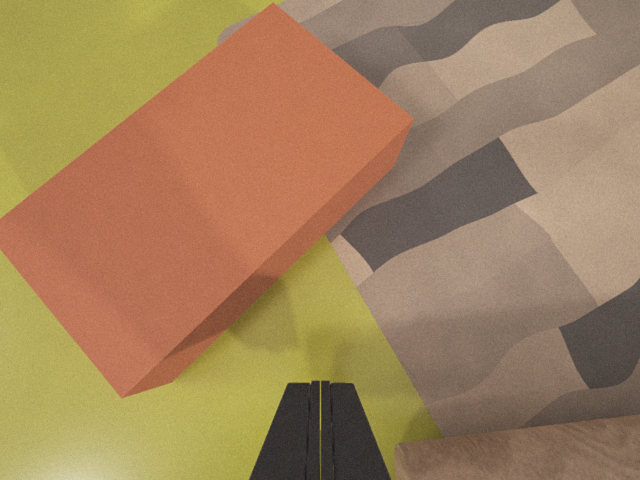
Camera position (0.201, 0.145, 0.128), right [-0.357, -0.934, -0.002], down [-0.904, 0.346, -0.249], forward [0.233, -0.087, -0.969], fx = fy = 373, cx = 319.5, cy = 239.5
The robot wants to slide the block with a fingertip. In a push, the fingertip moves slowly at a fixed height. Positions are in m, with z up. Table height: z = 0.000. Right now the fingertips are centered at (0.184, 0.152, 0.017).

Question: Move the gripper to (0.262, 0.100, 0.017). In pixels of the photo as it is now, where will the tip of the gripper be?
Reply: (380, 112)

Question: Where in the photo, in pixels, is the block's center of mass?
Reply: (222, 193)

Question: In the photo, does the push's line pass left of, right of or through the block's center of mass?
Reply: Right of it

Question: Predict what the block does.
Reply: It slides, and turns counterclockwise by about 15° (seen from above).
